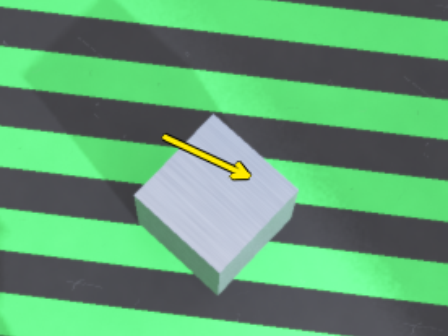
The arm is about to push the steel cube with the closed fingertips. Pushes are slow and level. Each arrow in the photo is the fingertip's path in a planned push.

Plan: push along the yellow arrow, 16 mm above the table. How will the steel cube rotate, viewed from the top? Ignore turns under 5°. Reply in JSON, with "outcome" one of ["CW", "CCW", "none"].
{"outcome": "CW"}
